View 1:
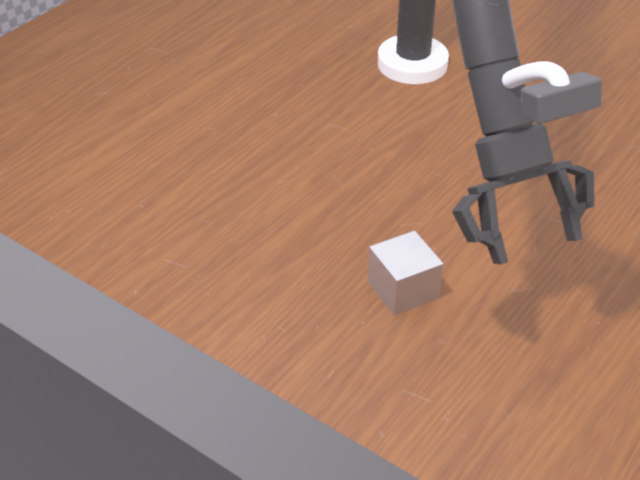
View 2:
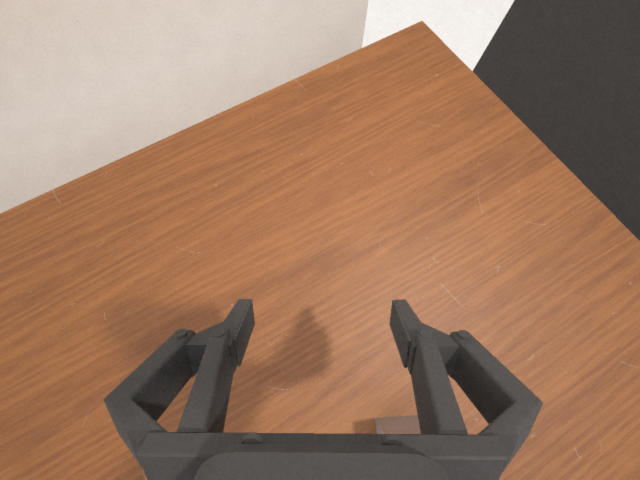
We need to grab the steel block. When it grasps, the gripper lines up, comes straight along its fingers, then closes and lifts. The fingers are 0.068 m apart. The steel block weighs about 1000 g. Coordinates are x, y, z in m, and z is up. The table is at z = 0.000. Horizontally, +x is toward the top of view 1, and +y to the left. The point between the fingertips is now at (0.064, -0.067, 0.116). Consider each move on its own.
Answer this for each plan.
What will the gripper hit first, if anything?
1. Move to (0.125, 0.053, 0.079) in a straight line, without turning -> Nothing
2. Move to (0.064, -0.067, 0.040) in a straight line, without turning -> Nothing
